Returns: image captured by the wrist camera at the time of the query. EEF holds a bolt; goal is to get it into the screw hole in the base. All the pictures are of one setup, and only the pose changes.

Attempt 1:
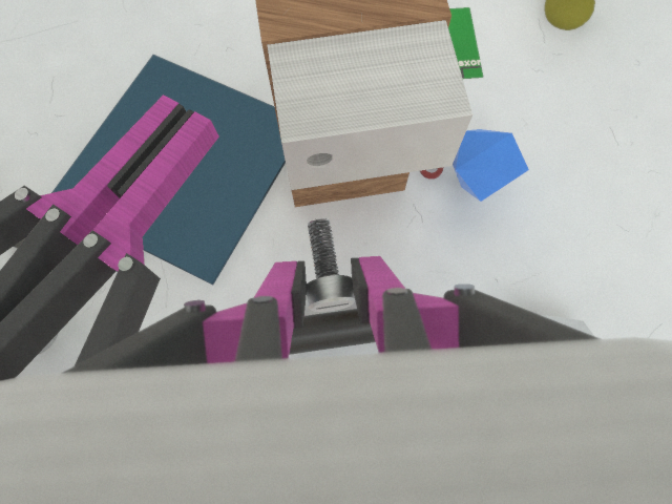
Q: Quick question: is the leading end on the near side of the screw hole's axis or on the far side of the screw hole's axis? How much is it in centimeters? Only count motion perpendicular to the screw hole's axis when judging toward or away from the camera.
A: 0.60 cm to the far side
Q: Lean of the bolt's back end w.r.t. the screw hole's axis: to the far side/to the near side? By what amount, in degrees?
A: 0°
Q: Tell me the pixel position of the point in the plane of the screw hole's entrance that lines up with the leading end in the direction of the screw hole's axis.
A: (310, 171)
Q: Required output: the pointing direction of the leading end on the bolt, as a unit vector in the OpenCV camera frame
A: [-0.16, -0.93, 0.32]

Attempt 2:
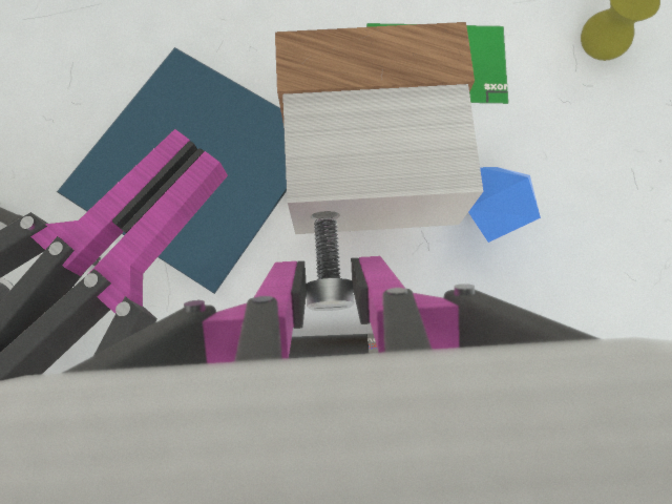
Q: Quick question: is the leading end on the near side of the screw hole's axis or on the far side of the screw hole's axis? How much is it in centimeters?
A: 0.00 cm
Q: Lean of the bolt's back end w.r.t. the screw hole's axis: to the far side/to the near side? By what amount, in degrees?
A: 0°
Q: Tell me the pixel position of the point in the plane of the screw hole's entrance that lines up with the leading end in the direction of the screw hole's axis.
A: (325, 216)
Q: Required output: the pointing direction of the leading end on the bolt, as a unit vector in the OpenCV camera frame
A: [-0.06, -0.97, 0.25]

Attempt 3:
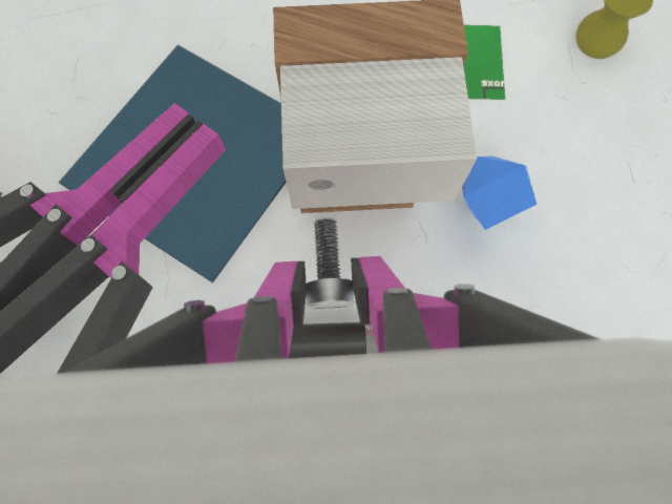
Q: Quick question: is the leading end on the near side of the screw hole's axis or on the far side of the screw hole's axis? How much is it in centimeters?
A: 0.13 cm to the far side
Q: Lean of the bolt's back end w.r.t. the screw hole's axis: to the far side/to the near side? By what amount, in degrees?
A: 2° to the far side
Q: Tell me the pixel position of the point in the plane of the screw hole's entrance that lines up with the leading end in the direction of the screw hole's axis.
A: (323, 187)
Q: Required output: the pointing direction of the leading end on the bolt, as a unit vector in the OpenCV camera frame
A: [-0.06, -0.97, 0.25]

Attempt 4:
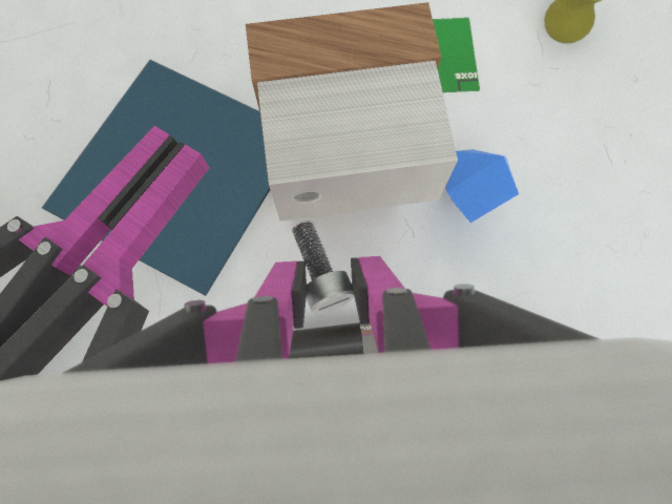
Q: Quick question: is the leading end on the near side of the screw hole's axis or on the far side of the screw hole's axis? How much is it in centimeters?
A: 0.01 cm to the near side
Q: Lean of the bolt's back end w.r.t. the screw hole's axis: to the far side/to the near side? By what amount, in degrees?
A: 5° to the near side
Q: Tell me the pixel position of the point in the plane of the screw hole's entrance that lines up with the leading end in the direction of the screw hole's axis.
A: (298, 199)
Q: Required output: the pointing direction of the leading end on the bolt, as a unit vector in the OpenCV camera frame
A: [-0.37, -0.86, 0.34]

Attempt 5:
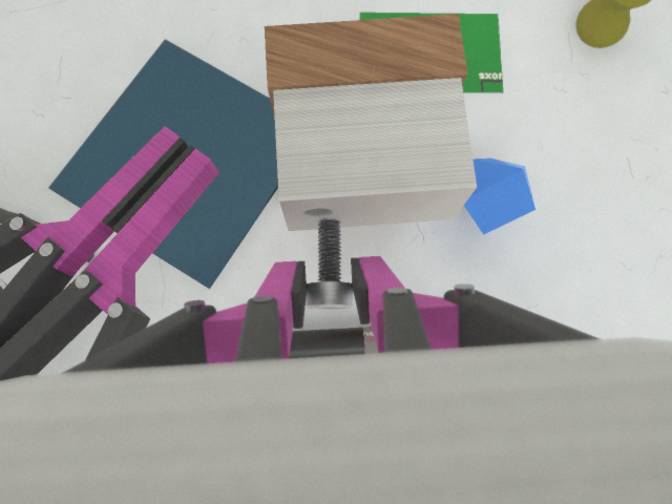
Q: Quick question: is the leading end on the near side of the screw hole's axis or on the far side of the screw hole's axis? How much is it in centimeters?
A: 0.01 cm to the near side
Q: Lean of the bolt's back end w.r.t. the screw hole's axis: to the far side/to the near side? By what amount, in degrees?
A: 4° to the far side
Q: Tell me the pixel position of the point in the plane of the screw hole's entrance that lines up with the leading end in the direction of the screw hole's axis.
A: (328, 212)
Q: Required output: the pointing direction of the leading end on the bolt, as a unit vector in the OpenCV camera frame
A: [-0.01, -0.99, 0.16]

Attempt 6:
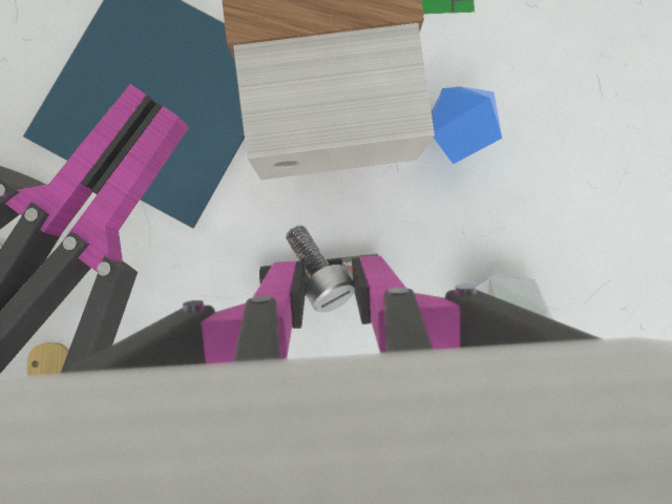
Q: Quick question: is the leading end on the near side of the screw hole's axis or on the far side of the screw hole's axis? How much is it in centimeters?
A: 0.20 cm to the near side
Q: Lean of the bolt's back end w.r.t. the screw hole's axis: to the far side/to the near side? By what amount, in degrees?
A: 29° to the near side
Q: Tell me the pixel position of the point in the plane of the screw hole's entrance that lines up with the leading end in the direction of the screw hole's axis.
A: (286, 163)
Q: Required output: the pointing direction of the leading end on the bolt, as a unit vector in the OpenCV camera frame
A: [-0.47, -0.74, 0.48]

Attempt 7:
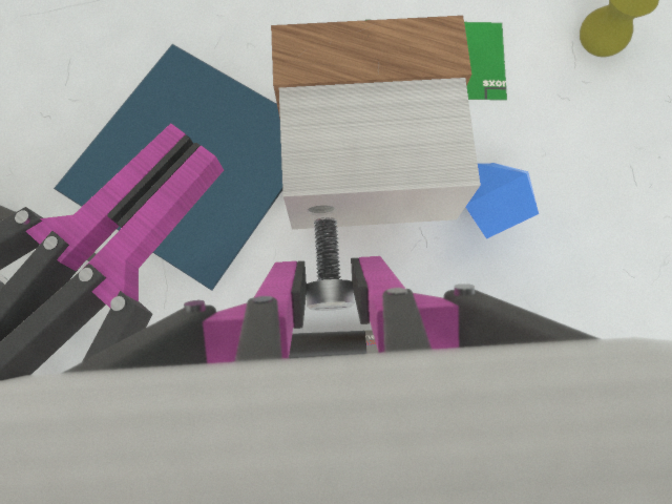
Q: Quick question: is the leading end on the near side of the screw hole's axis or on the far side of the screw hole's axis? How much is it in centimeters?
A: 0.07 cm to the far side
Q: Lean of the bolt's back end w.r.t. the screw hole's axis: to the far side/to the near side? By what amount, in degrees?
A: 2° to the far side
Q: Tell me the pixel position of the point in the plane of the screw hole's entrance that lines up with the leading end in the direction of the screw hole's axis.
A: (325, 211)
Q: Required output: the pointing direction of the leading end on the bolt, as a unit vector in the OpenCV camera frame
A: [-0.06, -0.97, 0.22]

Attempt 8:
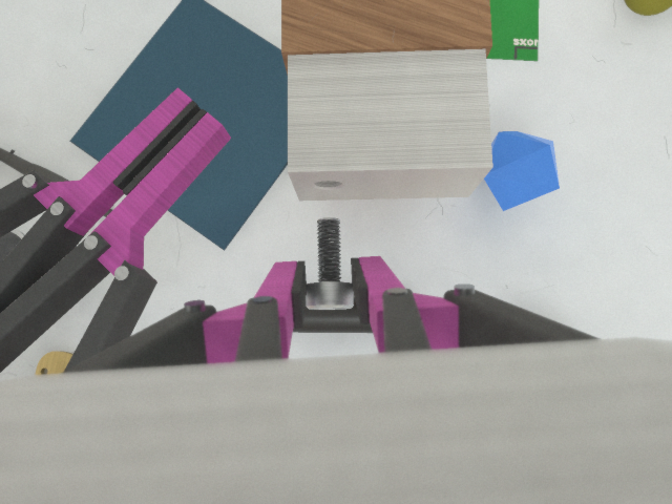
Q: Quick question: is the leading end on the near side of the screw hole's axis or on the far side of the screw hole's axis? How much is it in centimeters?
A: 0.46 cm to the far side
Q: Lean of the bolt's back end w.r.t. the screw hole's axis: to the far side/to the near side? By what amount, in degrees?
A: 0°
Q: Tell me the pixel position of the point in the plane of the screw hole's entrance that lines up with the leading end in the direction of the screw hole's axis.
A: (328, 189)
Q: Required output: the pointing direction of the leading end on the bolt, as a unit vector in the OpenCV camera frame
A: [-0.02, -0.99, 0.15]
